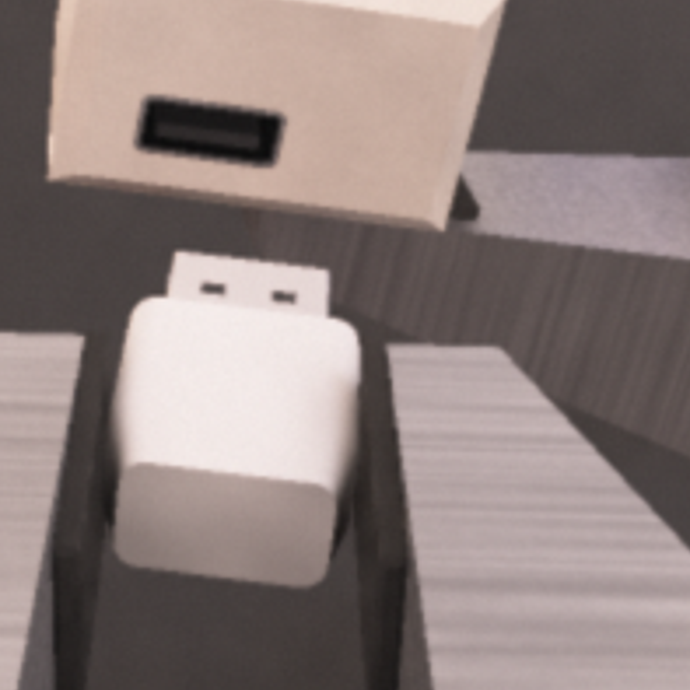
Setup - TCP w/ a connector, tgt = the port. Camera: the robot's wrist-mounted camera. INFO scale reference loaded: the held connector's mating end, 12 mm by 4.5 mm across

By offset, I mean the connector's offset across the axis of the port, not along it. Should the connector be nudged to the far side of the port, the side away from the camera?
Yes
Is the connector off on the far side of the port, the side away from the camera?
No
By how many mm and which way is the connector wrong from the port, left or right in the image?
1.8 mm right
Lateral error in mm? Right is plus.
1.8 mm
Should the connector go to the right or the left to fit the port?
It should go to the left.
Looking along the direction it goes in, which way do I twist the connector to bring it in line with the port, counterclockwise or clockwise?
Twist it 4.4° clockwise.
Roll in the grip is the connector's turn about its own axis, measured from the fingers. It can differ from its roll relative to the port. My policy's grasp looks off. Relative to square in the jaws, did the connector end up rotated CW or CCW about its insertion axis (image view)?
CW
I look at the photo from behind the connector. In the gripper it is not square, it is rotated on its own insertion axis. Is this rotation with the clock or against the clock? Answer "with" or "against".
with
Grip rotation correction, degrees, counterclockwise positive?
+4.8°
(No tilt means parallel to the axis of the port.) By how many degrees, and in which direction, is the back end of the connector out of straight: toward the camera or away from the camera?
6.9°, toward the camera
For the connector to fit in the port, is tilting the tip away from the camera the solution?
No
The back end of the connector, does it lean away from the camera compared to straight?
No
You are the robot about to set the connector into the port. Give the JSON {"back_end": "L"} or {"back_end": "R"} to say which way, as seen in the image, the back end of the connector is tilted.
{"back_end": "L"}
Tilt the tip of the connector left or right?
Left
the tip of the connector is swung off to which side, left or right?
right
